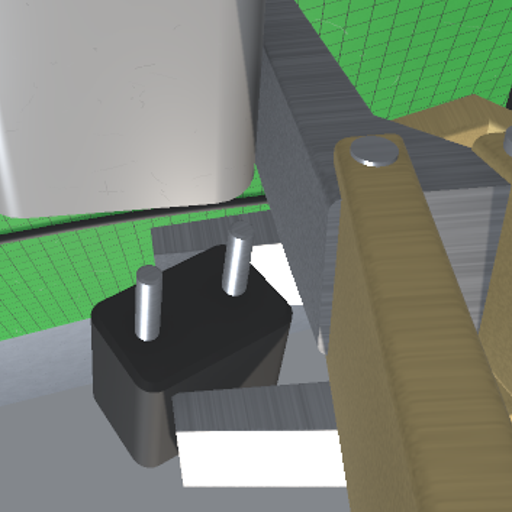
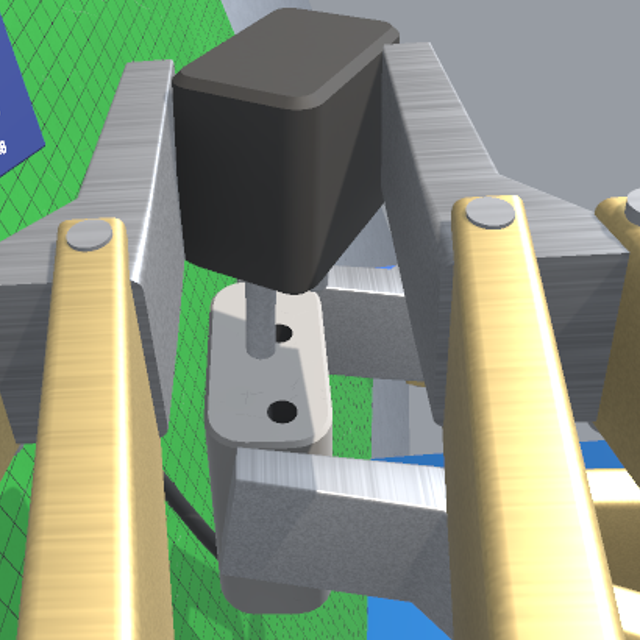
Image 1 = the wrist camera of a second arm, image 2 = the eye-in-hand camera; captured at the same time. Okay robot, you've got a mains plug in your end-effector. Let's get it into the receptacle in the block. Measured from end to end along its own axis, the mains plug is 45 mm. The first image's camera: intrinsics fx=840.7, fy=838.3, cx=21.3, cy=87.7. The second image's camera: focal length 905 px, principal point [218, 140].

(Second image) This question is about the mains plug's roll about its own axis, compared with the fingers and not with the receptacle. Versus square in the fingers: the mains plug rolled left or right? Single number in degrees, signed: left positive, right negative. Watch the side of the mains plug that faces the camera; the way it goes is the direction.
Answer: 28
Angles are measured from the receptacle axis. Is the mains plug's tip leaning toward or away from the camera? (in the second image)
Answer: It's leaning toward the camera.
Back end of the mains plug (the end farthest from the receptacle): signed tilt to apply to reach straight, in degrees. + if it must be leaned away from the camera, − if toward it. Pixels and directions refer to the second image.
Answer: -4°
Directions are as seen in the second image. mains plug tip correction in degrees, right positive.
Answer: 2
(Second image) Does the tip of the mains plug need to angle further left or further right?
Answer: Further right
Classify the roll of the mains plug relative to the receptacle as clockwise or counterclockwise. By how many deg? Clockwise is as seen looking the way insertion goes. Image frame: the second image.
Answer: 28° clockwise
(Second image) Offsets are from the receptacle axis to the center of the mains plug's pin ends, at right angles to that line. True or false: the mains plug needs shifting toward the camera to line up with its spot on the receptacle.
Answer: False
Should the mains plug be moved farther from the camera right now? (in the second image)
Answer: Yes
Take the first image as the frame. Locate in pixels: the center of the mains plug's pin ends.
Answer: [196, 250]
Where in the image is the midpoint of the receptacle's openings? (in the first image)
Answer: [144, 170]
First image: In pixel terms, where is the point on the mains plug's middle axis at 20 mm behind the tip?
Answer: [190, 320]
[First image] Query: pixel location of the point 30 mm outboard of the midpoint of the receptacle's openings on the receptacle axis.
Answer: [150, 283]
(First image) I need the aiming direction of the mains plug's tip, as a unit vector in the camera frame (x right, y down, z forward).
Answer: [-0.07, -0.77, -0.63]
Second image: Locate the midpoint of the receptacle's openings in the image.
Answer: [280, 370]
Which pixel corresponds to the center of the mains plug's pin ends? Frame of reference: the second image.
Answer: [289, 317]
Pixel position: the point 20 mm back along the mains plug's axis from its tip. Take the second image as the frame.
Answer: [290, 207]
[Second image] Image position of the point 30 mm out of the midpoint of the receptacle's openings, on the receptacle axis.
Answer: [274, 230]
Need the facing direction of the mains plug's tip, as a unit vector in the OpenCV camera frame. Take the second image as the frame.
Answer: [0.03, 0.90, 0.44]
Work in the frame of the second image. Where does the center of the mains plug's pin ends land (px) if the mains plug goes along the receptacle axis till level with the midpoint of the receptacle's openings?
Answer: [291, 404]
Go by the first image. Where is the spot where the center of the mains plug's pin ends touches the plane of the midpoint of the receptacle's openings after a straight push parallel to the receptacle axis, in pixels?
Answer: [197, 174]
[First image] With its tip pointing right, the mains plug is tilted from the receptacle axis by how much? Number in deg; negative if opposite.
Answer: 4
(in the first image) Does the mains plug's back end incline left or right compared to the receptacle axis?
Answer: Left
